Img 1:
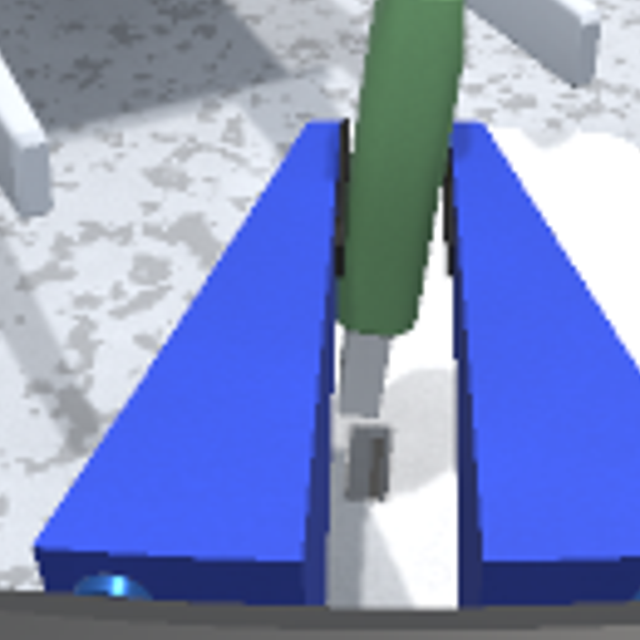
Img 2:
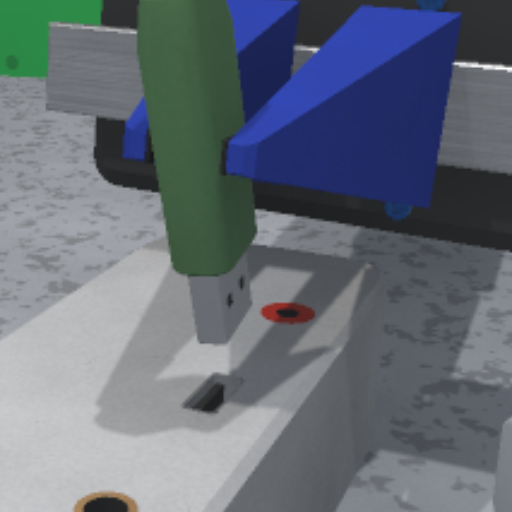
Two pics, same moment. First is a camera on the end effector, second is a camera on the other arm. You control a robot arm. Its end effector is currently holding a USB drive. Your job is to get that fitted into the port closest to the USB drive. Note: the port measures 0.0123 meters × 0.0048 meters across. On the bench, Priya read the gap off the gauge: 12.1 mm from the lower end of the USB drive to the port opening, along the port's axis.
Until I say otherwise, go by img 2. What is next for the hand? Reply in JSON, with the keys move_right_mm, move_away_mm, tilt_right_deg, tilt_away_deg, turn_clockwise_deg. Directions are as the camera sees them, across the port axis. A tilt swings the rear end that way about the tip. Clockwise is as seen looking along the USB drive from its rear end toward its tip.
{"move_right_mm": -1.5, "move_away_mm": 0.9, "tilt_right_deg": 8, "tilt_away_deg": 7, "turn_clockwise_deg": 2}
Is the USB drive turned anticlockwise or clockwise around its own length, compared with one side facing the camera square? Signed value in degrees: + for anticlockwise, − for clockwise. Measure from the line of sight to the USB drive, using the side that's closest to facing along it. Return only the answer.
-24
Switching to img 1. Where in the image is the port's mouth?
[368, 462]
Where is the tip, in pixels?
[358, 387]
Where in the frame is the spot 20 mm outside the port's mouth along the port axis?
[376, 338]
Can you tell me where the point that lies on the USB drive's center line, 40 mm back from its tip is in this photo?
[412, 64]
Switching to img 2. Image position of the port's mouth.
[214, 392]
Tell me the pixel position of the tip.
[225, 324]
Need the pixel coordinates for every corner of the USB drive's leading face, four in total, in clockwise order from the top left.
[225, 303], [253, 305], [226, 346], [197, 343]
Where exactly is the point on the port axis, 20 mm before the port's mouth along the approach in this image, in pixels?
[217, 271]
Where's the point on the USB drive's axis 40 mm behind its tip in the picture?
[189, 60]
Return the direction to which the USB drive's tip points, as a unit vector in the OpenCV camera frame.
[0.17, 0.87, 0.46]
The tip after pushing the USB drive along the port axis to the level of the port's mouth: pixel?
[223, 396]
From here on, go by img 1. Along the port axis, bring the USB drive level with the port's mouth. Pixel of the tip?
[354, 459]
